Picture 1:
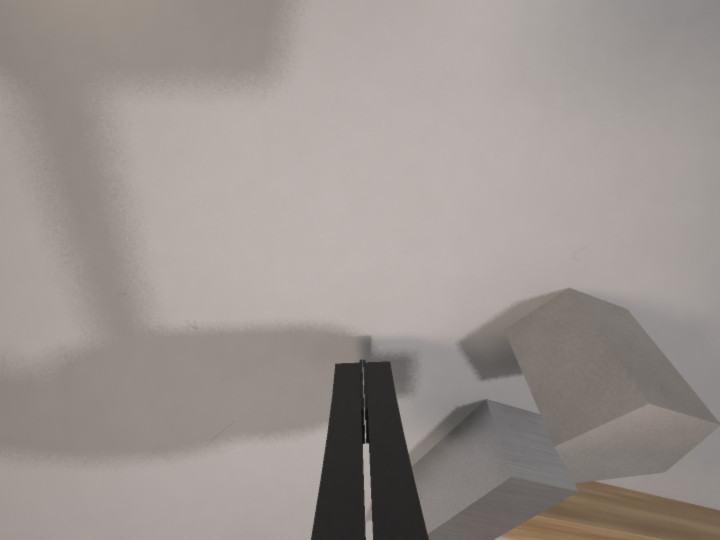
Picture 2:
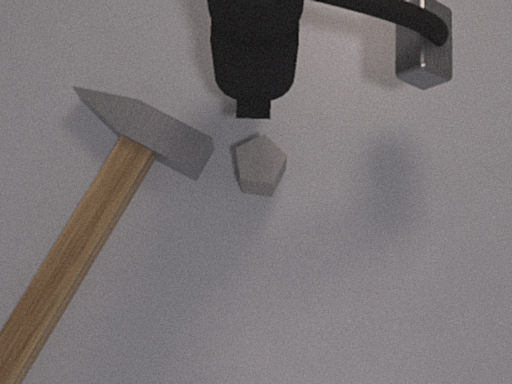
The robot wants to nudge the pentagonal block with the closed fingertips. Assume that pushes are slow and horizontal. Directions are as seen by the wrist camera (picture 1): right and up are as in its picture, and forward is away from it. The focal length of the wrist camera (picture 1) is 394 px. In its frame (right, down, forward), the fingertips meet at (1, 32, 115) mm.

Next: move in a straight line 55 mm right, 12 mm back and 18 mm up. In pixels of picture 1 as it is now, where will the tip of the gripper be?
(574, 322)

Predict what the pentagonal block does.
It slides, and turns clockwise by about 40° (seen from above).

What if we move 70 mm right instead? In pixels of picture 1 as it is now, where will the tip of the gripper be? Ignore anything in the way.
(603, 378)
